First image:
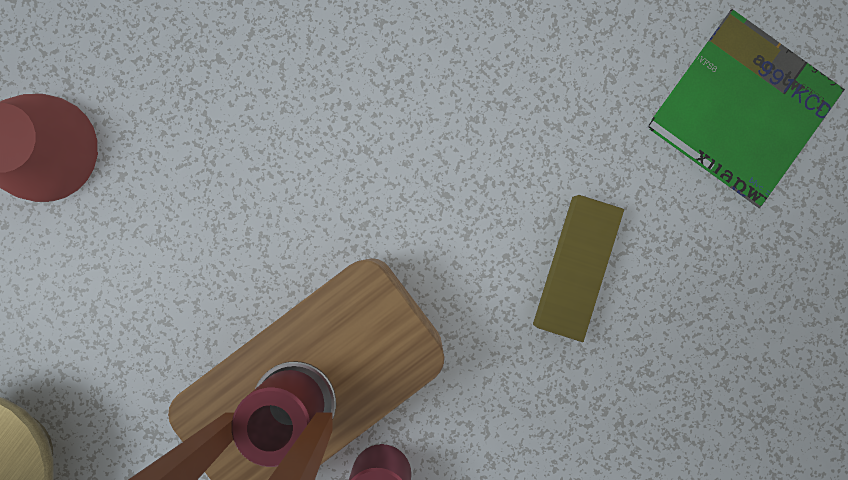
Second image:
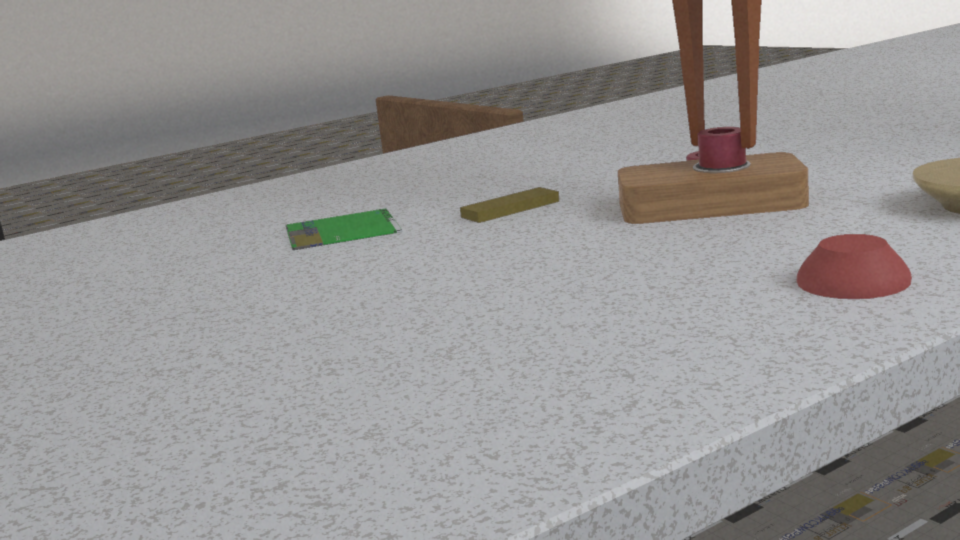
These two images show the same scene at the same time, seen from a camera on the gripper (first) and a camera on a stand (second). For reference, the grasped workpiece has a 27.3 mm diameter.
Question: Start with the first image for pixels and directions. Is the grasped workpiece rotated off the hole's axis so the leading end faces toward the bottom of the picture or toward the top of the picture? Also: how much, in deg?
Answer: 0°
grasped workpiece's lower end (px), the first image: (289, 404)
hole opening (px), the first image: (293, 404)
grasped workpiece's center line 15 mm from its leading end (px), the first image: (274, 422)
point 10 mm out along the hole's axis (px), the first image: (284, 415)
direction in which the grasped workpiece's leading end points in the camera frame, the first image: [0.00, 0.02, 1.00]
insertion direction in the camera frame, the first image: [0.00, 0.01, 1.00]
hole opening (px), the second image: (721, 164)
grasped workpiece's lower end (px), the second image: (722, 162)
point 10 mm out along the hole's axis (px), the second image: (720, 147)
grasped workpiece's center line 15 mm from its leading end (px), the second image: (721, 137)
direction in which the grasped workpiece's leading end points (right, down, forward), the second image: [0.11, 0.95, 0.30]
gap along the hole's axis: 1.1 mm
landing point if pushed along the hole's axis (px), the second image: (722, 164)
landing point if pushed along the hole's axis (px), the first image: (290, 403)
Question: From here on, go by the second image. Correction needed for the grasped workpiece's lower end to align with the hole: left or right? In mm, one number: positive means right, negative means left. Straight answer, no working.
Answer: -0.8
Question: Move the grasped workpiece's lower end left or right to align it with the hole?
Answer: left
